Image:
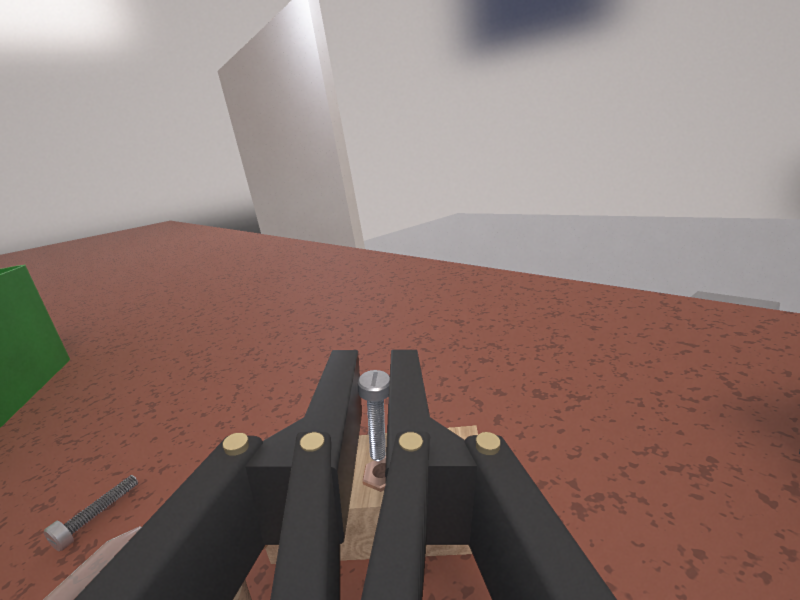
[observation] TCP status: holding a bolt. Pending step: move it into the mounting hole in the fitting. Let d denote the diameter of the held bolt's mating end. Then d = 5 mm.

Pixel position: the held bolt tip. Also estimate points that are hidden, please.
(377, 455)
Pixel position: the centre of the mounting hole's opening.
(382, 470)
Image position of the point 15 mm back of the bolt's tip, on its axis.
(376, 417)
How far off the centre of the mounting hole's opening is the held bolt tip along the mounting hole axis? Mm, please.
2 mm
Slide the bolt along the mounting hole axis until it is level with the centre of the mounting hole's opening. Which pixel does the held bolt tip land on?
(378, 459)
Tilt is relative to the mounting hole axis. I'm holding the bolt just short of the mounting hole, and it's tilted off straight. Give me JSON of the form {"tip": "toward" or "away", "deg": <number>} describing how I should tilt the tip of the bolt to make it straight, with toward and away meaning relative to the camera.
{"tip": "toward", "deg": 7}
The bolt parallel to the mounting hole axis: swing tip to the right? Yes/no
yes
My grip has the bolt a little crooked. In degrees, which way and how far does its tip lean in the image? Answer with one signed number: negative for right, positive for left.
7°
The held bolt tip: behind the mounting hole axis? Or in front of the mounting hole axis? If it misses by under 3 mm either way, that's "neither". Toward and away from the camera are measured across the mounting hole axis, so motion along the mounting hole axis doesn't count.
behind
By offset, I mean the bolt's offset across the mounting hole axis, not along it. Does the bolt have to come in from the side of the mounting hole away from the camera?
Yes
